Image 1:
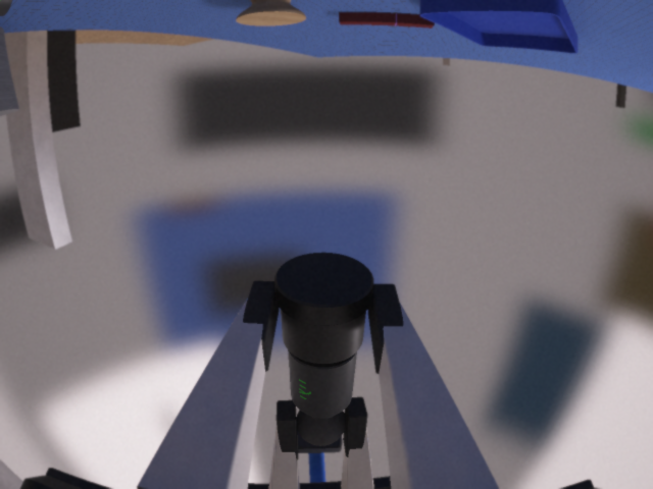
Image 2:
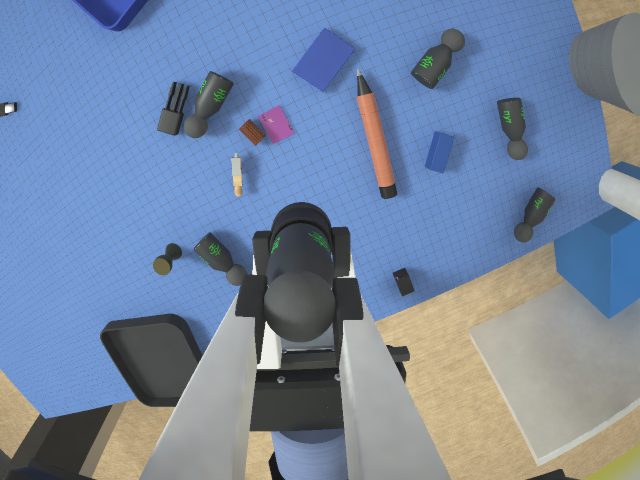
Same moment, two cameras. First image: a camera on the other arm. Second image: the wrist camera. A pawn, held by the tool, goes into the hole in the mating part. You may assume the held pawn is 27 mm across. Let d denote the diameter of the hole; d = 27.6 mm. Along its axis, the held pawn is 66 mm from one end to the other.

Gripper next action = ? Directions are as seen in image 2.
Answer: It's lined up and straight, so slide it straight in.
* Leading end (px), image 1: [322, 342]
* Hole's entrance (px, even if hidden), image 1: [322, 335]
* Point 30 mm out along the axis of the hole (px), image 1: [321, 386]
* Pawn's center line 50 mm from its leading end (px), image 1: [321, 416]
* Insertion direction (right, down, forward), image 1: [0.02, -0.88, -0.47]
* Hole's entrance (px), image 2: [301, 247]
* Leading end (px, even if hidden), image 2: [301, 250]
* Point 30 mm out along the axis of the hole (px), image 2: [300, 272]
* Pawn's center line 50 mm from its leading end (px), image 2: [299, 300]
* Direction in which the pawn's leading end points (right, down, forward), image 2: [-0.04, -0.32, 0.95]
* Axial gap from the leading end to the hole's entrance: 3.9 mm
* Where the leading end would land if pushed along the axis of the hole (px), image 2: [301, 247]
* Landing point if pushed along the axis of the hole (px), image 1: [322, 335]

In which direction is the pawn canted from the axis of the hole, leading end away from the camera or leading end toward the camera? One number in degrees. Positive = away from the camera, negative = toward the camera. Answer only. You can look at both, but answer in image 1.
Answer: 0

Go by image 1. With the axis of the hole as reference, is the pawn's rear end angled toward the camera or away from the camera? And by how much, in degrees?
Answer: 0°

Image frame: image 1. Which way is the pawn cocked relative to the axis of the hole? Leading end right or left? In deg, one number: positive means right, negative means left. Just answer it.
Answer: 0

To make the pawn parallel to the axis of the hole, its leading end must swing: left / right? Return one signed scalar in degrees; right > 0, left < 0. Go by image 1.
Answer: 0
